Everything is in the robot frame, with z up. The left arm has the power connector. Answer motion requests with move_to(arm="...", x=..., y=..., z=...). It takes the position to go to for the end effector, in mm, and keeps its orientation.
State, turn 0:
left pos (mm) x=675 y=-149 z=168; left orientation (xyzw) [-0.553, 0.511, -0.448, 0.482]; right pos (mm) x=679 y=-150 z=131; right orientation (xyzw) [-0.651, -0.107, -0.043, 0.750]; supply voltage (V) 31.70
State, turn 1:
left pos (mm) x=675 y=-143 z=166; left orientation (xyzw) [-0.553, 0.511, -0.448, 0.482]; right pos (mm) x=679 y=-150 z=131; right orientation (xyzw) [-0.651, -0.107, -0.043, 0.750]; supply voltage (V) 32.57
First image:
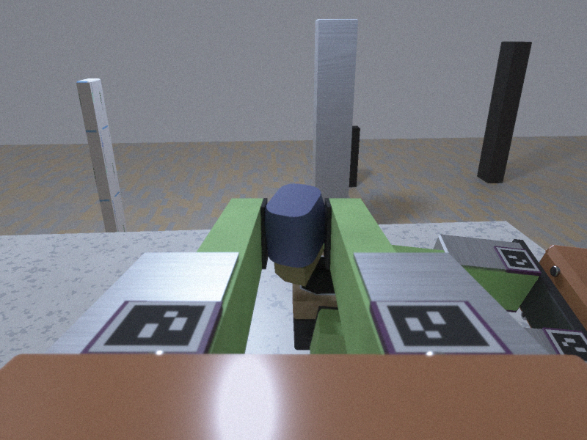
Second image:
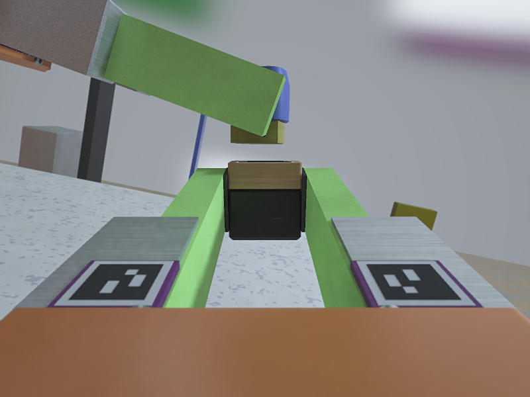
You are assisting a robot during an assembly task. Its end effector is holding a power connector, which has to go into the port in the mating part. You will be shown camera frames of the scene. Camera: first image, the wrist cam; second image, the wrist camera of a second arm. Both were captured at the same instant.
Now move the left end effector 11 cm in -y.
move_to(arm="left", x=675, y=-253, z=166)
